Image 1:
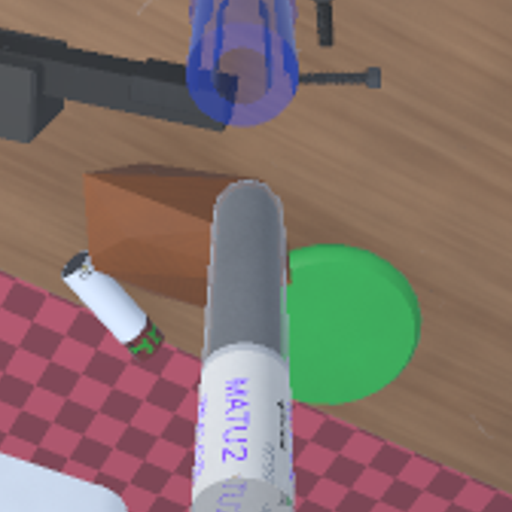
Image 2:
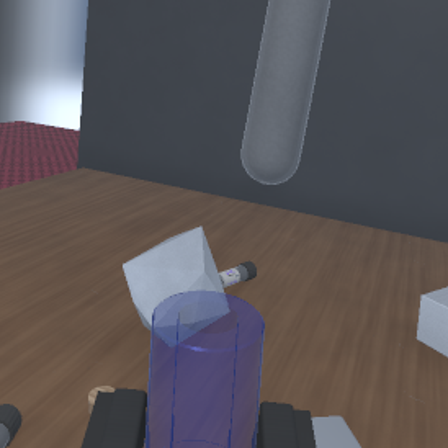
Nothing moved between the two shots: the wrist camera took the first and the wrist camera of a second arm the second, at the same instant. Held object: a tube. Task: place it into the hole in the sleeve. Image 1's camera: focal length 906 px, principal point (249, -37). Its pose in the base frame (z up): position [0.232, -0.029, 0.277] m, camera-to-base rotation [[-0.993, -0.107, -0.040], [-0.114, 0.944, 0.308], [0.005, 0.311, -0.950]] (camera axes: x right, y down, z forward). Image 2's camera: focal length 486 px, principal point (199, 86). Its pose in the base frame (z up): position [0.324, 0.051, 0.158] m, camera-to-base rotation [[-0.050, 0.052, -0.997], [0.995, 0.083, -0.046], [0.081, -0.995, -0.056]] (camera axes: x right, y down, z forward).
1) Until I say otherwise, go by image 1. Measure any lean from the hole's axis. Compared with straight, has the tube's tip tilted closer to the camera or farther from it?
Closer to the camera.

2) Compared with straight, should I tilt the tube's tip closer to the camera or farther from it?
Farther from the camera.
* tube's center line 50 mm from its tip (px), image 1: (244, 435)

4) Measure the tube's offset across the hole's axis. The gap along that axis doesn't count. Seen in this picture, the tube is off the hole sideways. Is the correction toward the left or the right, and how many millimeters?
Toward the left, 1.3 mm
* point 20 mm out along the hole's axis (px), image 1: (242, 120)
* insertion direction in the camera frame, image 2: [-0.06, 1.00, 0.06]
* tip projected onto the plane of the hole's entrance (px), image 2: (255, 314)

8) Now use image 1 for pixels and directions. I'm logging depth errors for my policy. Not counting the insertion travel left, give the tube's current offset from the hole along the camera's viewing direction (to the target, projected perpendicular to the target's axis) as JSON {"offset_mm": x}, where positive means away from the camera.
{"offset_mm": 10.4}
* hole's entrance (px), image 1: (242, 76)
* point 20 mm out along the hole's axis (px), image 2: (214, 224)
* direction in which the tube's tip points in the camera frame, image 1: [0.01, -0.40, 0.92]
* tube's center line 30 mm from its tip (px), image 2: (291, 43)
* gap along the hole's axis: 2.89 cm
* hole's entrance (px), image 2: (208, 316)
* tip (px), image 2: (265, 182)
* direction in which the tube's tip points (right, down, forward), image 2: [-0.17, 0.98, 0.07]
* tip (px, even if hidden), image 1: (248, 194)
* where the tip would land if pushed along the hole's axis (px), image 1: (248, 121)

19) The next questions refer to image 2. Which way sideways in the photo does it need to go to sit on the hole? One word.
left

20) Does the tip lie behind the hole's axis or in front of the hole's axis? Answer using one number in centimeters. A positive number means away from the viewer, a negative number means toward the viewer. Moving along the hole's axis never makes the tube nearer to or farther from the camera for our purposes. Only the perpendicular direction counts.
0.29

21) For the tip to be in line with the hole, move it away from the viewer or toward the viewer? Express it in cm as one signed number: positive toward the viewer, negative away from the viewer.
0.29
